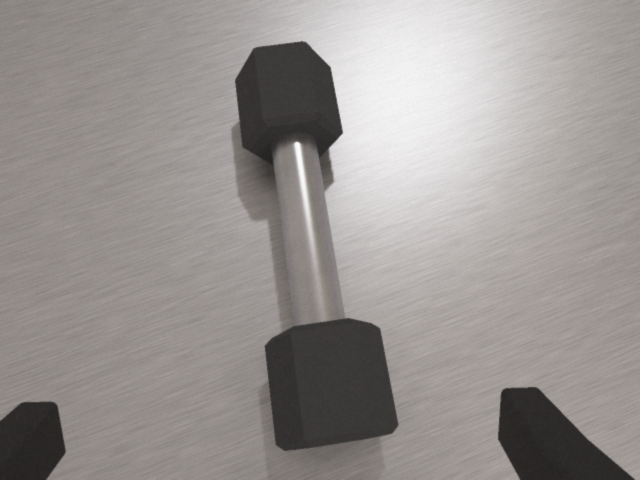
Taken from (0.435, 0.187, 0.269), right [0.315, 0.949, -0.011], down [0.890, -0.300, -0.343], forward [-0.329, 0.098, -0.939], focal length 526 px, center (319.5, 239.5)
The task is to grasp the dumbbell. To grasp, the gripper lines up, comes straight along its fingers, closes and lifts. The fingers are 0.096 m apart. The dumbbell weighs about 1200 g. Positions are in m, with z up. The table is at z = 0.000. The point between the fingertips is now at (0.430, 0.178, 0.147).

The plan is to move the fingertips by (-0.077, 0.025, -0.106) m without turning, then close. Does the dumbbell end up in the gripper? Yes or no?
No
